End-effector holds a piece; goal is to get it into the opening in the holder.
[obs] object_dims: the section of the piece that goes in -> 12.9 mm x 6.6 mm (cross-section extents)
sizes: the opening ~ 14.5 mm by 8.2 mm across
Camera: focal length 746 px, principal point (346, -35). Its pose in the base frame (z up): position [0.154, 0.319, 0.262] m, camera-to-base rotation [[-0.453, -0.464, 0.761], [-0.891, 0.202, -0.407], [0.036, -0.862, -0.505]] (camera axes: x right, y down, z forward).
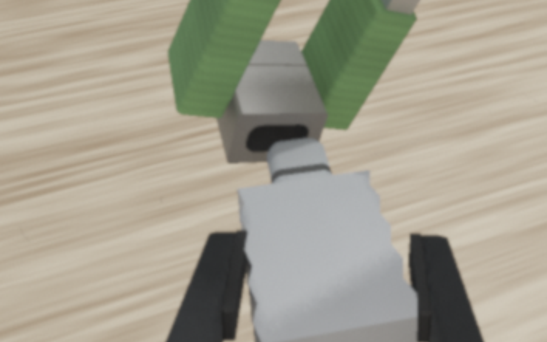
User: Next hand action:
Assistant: Tilt the piece's tail end 4° right and 11° away from the camera, pivoting on its tip. Turn it 13° clockwise, as seen from its tail end. Shift the piece 2.7 mm left and 3.7 mm toward the camera. Then push it straight in.

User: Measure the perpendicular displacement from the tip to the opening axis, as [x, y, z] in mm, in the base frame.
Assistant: [0.4, 3.5, 3.0]

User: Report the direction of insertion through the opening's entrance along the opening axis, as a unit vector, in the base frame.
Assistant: [0.99, -0.15, 0.04]

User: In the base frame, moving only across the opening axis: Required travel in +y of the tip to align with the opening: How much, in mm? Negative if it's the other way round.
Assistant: 3.5

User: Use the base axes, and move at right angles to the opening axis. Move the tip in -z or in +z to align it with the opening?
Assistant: +z
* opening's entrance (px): (277, 138)
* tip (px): (294, 149)
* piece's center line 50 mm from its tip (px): (338, 333)
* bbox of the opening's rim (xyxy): [245, 124, 309, 152]
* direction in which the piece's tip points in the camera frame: [-0.21, -0.39, 0.90]
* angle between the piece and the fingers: 12°
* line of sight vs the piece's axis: 38°
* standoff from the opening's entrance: 1.7 mm
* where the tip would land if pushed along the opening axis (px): (292, 144)
